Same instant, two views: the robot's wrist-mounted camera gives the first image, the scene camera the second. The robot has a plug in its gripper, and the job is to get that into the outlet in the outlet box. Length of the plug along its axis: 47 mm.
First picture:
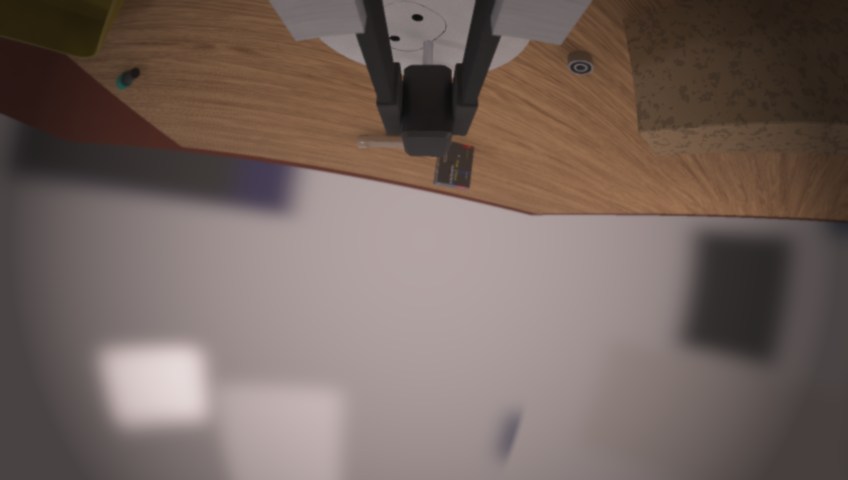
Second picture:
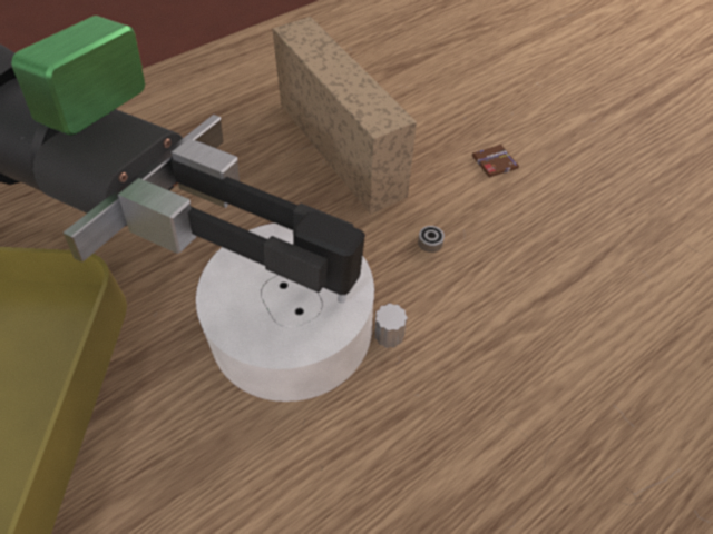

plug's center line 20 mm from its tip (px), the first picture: (427,90)

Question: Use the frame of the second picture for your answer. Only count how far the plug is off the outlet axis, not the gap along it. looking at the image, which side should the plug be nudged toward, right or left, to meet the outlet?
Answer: left

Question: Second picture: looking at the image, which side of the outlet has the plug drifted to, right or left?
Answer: right
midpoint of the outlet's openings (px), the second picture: (291,298)
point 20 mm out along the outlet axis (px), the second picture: (288,276)
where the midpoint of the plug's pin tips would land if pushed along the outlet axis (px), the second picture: (325,295)

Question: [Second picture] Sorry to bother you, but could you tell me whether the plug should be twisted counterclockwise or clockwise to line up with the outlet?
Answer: Clockwise

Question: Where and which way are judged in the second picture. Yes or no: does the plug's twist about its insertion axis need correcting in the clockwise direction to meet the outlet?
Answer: Yes

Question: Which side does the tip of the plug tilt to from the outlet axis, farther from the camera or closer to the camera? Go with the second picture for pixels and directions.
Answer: closer
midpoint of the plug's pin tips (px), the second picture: (325,293)
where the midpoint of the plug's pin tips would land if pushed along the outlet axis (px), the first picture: (428,50)
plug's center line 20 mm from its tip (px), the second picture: (327,268)
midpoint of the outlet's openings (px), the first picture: (405,28)
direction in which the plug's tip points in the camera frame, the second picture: [-0.07, 0.67, 0.74]
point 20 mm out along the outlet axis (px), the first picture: (397,65)

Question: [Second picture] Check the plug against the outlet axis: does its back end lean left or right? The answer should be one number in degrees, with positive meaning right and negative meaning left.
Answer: 4
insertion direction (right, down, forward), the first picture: [0.13, -0.99, 0.00]
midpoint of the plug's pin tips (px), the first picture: (427,53)

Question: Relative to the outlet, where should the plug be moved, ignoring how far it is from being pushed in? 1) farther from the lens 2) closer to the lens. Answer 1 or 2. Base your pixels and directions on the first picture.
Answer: 2

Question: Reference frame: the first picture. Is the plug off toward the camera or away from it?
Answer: away
